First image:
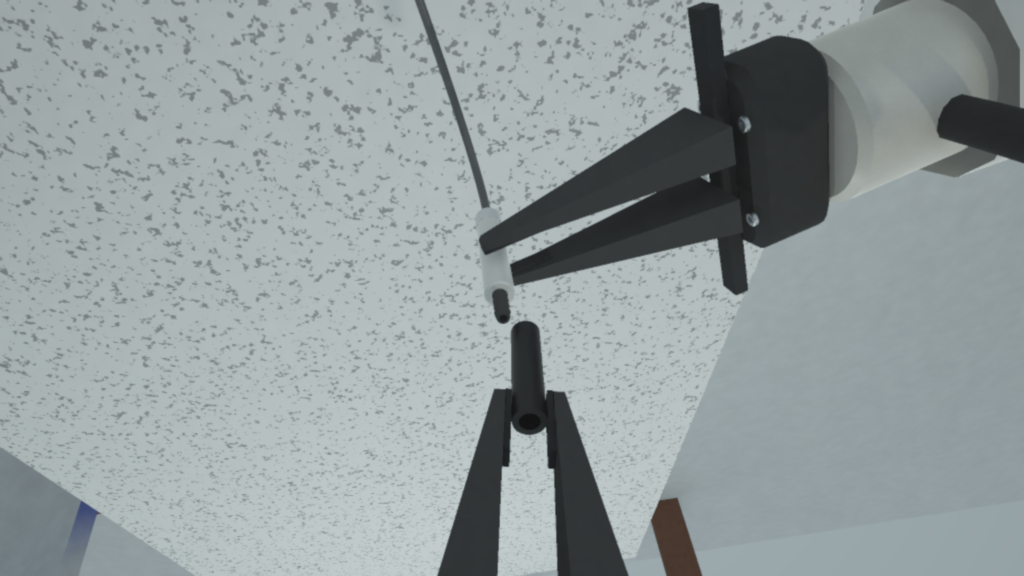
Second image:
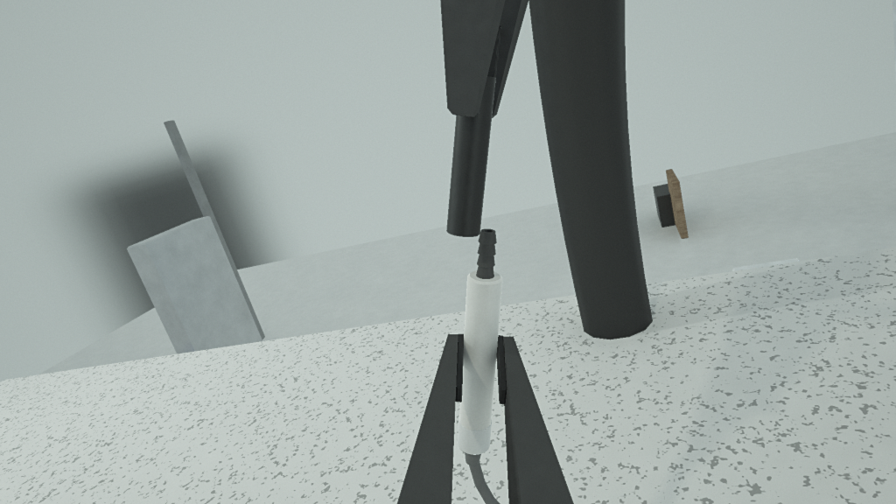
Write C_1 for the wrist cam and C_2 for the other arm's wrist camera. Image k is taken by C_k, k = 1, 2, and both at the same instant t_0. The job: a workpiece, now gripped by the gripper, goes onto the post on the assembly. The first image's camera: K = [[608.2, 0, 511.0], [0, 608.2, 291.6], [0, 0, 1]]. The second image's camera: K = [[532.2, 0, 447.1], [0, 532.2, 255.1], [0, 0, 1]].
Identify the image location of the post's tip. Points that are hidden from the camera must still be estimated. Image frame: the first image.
x=503, y=318
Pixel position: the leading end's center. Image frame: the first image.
x=525, y=332
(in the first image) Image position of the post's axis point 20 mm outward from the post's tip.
x=510, y=362
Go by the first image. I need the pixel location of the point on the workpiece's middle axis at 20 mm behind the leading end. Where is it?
x=527, y=376
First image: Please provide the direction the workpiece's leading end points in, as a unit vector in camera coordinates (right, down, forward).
[-0.01, -0.51, 0.86]
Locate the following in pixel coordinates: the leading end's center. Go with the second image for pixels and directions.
x=463, y=233
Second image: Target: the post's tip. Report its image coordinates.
x=488, y=230
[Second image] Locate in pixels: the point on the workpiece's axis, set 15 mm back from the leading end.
x=468, y=172
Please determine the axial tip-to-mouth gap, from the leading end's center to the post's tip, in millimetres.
0.5
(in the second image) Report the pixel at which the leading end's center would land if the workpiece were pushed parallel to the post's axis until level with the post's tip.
x=463, y=235
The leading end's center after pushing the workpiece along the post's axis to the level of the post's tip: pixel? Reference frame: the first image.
x=525, y=331
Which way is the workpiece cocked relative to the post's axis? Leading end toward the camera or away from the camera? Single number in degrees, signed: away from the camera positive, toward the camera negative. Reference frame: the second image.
-4.6
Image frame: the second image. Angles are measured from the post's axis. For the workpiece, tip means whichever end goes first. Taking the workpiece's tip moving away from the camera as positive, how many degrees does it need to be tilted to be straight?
4.6°
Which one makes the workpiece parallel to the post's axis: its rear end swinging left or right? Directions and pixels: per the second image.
Left
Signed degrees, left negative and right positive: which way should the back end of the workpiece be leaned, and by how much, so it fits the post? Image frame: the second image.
-2.2°
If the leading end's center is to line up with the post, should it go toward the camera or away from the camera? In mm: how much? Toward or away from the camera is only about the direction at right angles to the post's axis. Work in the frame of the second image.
4.7 mm away
